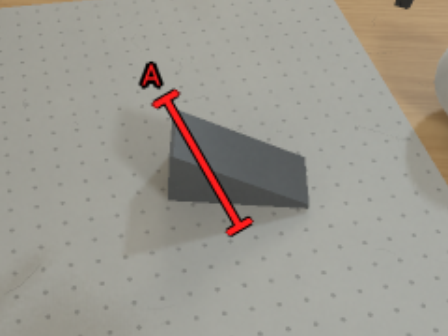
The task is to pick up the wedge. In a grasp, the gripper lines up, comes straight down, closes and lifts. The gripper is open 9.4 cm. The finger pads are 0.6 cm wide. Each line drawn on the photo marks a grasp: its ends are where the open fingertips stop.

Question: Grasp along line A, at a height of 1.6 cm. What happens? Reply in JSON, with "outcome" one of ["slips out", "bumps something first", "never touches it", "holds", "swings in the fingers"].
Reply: {"outcome": "holds"}
